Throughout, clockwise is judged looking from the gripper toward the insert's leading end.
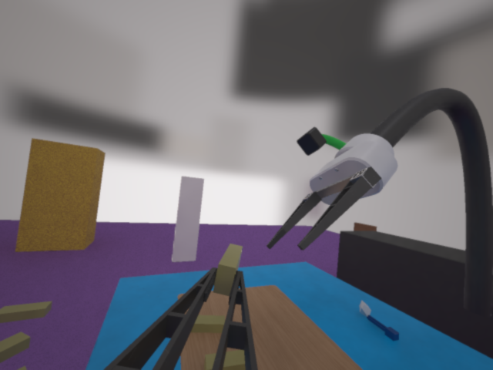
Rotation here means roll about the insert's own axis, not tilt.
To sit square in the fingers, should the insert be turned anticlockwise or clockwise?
anticlockwise
